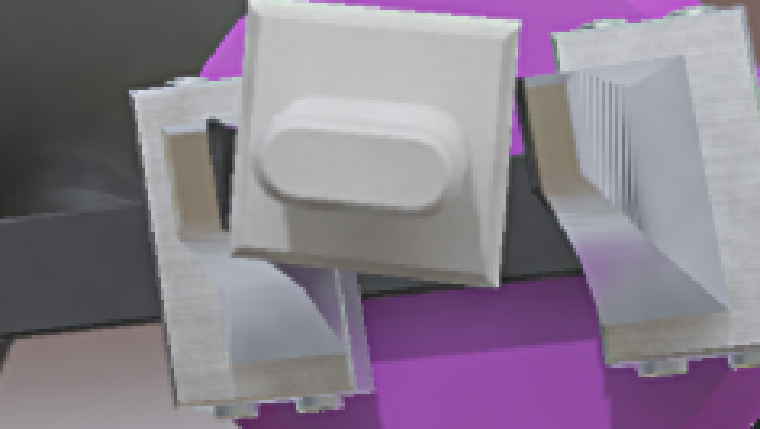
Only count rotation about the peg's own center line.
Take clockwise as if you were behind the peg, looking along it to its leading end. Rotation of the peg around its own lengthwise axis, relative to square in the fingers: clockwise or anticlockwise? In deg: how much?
14° anticlockwise
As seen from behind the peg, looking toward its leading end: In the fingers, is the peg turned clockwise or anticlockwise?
anticlockwise
